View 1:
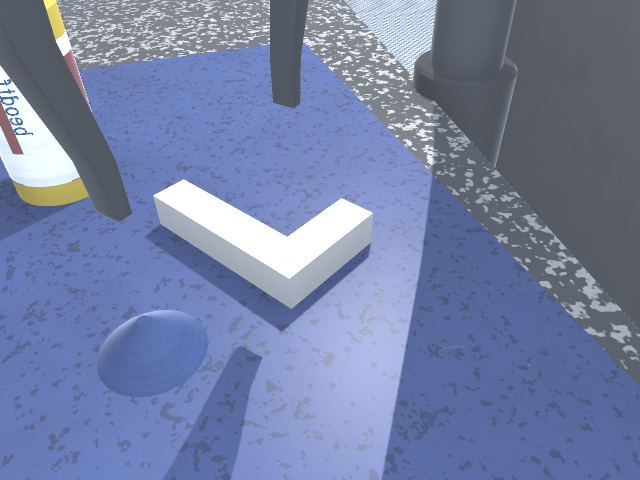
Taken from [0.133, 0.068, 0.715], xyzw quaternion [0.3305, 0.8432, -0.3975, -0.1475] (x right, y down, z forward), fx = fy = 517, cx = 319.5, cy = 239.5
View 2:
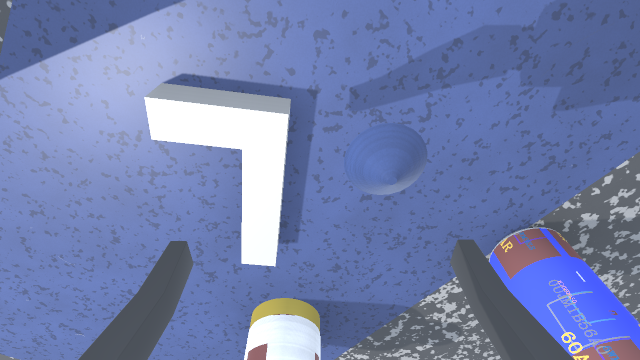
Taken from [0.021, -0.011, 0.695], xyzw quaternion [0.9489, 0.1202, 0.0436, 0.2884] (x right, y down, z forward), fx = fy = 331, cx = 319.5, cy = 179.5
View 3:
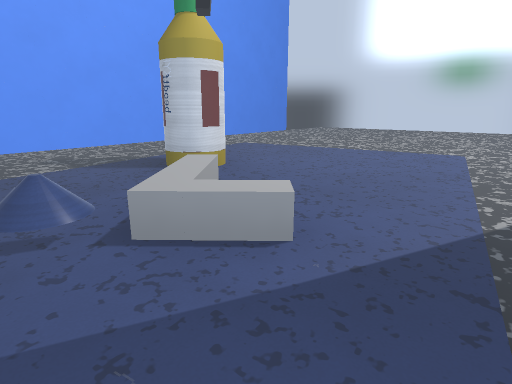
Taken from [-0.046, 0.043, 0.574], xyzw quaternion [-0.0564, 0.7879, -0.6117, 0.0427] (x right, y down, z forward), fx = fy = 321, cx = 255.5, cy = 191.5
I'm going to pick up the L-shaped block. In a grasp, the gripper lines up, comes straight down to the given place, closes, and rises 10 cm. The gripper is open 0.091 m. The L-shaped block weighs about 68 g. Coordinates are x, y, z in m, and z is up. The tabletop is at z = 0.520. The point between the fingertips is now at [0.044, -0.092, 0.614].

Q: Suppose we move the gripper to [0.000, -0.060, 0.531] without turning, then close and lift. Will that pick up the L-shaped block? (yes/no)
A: no

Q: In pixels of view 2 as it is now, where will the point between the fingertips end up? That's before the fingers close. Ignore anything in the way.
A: [246, 64]

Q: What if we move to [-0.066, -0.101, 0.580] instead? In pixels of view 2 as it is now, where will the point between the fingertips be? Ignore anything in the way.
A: [43, 156]

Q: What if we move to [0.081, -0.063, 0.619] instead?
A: [464, 219]

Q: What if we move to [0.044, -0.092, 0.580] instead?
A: [321, 194]

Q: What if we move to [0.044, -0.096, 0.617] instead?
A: [320, 266]
